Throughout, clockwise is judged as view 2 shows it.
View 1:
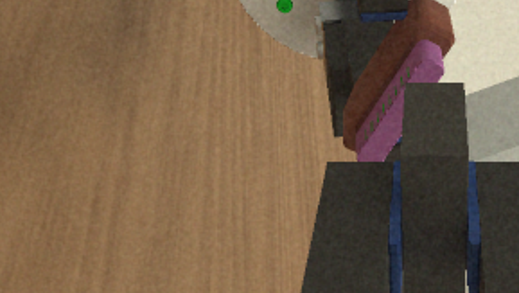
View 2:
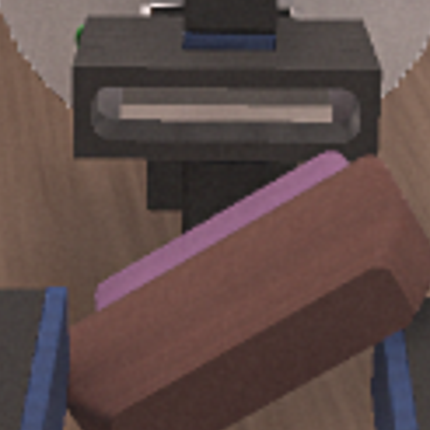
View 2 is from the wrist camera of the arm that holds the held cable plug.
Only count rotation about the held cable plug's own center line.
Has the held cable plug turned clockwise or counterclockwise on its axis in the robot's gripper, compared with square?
Counterclockwise
